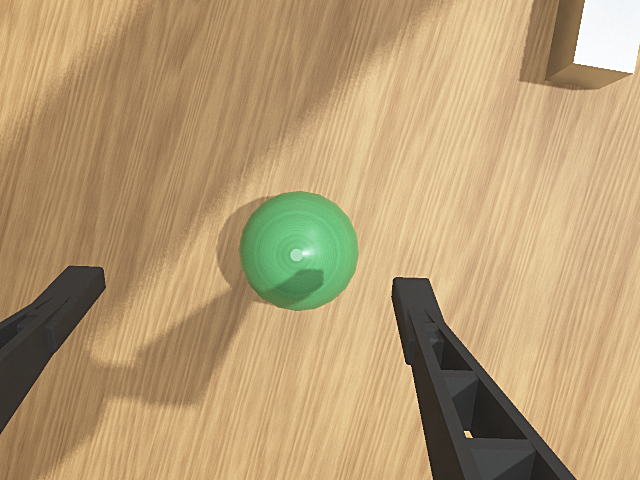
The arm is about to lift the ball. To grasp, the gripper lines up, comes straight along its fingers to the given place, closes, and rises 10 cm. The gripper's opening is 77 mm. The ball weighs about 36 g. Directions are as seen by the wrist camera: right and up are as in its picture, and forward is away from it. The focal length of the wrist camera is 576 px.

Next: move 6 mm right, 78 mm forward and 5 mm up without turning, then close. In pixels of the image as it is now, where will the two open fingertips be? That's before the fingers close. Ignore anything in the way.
(193, 251) and (383, 258)

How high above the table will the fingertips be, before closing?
27 mm

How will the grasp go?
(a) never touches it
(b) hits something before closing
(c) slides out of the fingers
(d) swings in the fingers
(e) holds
e
